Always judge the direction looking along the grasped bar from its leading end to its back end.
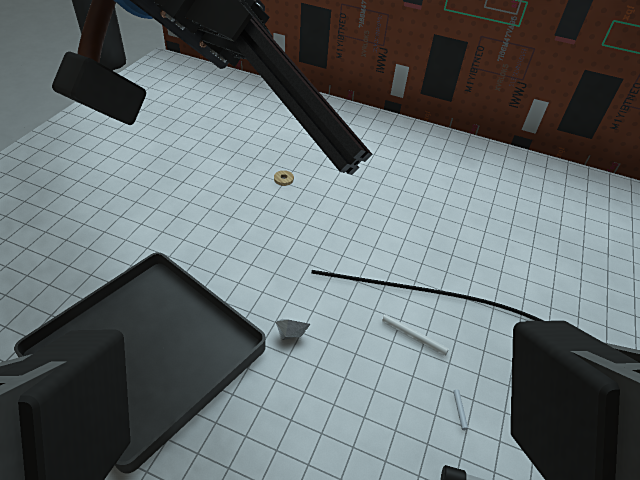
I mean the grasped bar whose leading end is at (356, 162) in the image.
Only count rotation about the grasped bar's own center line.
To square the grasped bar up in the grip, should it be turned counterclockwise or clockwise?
clockwise
